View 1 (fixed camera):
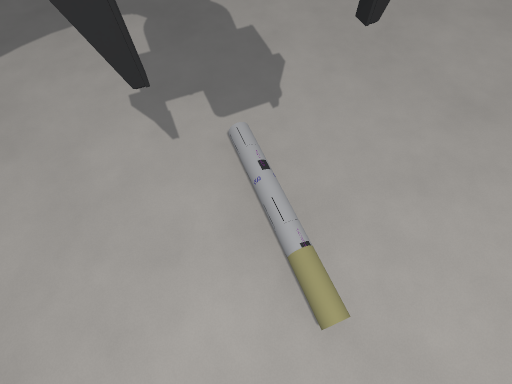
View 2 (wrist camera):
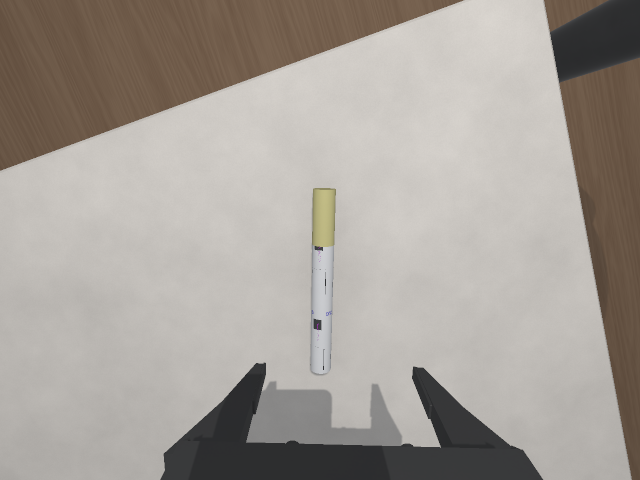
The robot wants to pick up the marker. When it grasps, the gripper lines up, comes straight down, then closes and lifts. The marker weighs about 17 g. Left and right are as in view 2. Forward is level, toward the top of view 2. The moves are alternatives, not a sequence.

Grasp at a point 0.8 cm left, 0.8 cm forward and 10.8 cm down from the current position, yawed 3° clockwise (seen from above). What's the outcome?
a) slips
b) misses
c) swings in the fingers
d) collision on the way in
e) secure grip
e

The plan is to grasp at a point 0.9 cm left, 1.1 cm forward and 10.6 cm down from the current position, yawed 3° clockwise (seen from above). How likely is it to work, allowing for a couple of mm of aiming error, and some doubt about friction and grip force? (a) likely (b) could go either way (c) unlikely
a

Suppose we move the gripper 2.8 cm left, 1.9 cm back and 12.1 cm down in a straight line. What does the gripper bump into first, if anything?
The table
